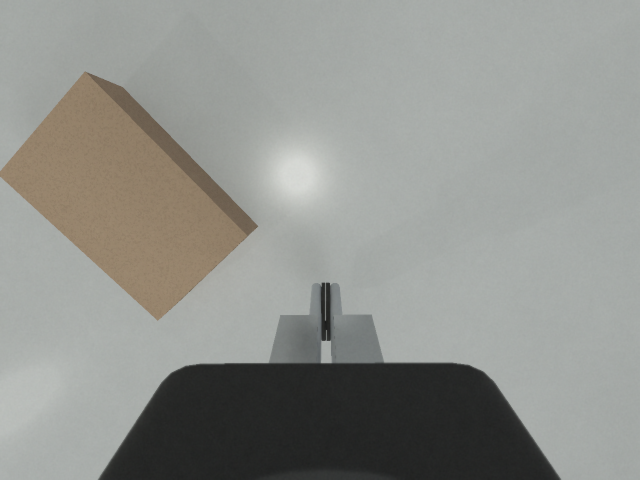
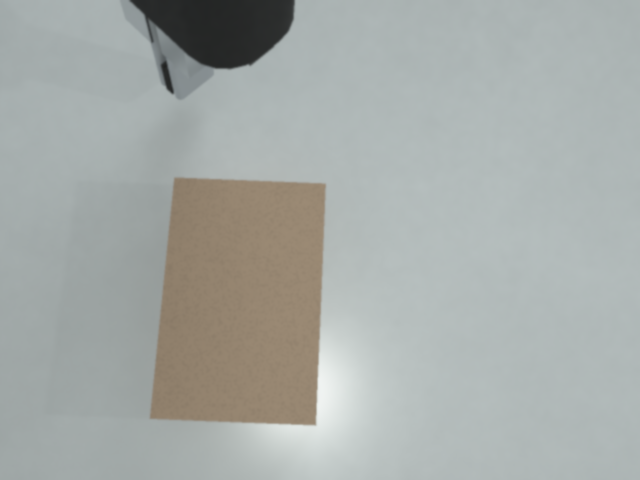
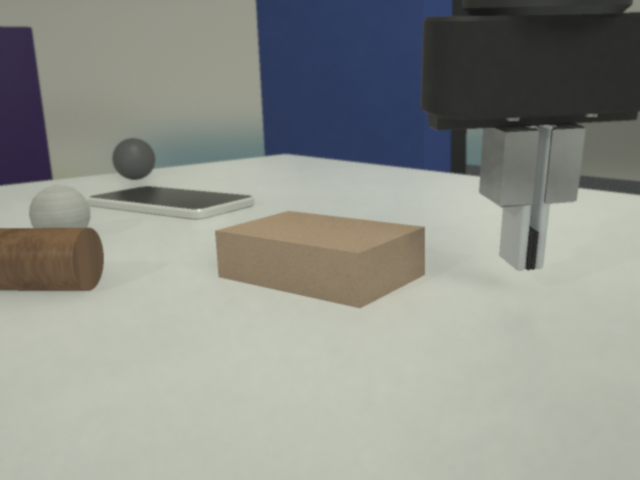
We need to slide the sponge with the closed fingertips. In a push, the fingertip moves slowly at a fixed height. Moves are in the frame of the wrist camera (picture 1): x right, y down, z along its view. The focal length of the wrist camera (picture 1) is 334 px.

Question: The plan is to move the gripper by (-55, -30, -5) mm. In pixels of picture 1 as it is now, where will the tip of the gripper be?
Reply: (209, 240)

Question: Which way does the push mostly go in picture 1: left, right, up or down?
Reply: left

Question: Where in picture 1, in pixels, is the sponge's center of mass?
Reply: (140, 202)

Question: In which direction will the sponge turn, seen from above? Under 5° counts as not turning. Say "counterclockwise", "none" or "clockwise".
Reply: none

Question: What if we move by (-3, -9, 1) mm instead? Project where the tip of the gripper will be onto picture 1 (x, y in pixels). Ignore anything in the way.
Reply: (319, 282)

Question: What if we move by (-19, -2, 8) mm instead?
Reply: (289, 295)

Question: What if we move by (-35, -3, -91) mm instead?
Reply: (169, 366)
